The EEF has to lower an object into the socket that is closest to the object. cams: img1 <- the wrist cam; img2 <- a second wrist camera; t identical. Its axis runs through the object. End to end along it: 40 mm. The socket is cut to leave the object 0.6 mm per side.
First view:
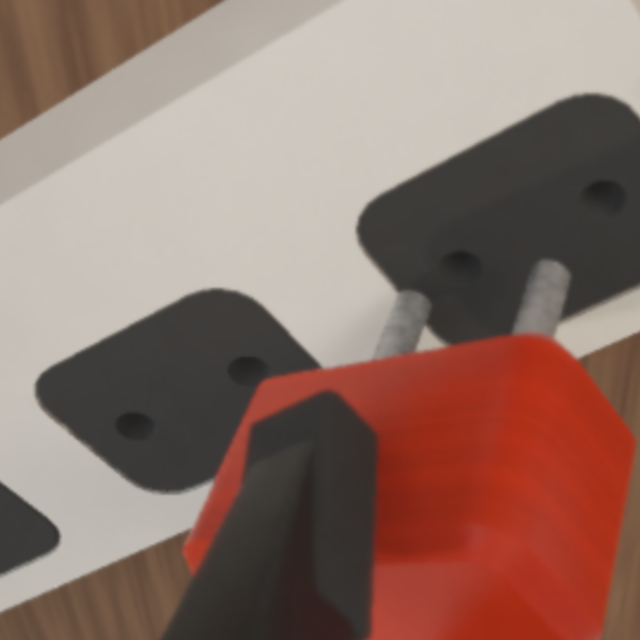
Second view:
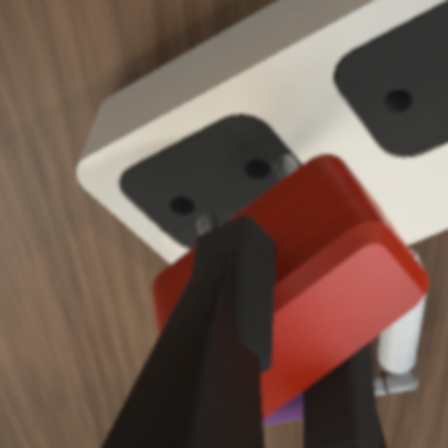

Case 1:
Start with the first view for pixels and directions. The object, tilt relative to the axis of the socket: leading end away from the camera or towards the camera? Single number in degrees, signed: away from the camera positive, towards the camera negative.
-8
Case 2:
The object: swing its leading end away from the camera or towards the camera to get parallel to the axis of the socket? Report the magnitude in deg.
away, 8°
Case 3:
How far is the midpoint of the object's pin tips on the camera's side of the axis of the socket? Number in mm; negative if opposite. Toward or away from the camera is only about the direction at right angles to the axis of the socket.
-3
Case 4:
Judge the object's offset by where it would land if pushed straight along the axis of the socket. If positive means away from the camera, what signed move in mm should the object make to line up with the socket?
-3 mm
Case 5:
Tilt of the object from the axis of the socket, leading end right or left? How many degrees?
right, 18°
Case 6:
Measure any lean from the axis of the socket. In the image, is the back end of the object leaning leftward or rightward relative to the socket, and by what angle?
Leftward, 18°
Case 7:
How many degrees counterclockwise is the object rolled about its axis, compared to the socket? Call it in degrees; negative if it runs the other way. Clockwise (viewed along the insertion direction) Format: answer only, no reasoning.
0
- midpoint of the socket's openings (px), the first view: (529, 235)
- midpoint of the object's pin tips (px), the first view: (480, 285)
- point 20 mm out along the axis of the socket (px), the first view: (545, 356)
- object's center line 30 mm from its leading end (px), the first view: (405, 514)
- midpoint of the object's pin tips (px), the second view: (245, 191)
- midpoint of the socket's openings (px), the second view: (219, 188)
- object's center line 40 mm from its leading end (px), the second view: (305, 339)
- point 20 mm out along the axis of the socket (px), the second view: (209, 264)
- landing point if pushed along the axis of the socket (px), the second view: (247, 175)
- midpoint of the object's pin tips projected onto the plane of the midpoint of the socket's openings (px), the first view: (478, 259)
